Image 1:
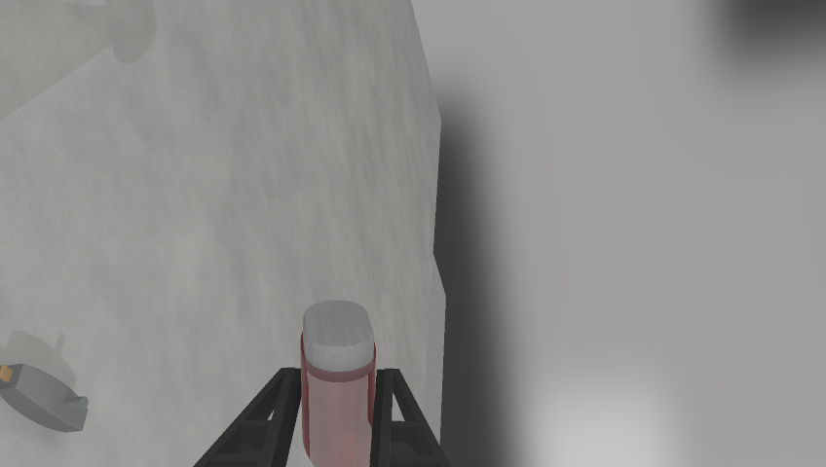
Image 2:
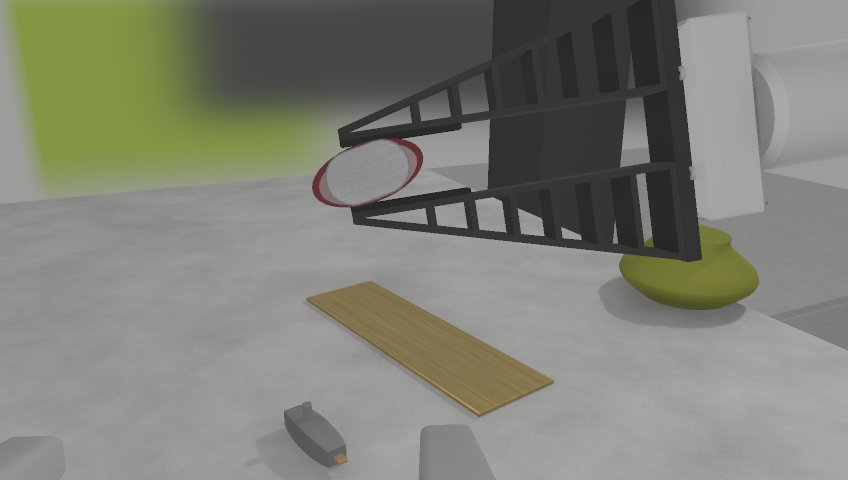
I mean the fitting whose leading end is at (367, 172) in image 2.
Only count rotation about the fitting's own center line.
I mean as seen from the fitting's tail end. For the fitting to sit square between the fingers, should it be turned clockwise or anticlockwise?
Anticlockwise
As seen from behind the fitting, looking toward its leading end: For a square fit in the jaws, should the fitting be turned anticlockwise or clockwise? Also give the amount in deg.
11.1 degrees anticlockwise
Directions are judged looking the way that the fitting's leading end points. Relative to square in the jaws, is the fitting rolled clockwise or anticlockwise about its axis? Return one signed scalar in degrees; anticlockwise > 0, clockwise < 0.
-11.1
